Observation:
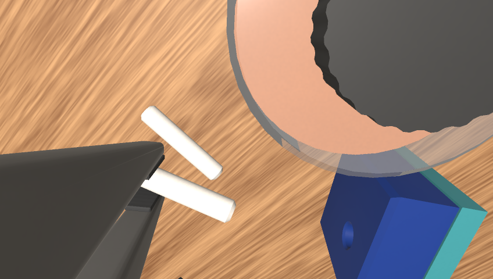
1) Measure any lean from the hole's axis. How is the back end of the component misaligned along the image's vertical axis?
Tilted up
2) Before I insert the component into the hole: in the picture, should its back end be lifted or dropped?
Dropped
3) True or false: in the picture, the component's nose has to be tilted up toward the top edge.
True
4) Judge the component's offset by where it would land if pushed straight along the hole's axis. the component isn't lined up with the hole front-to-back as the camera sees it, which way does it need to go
back, away from the camera
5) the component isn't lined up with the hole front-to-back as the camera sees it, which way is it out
forward, toward the camera
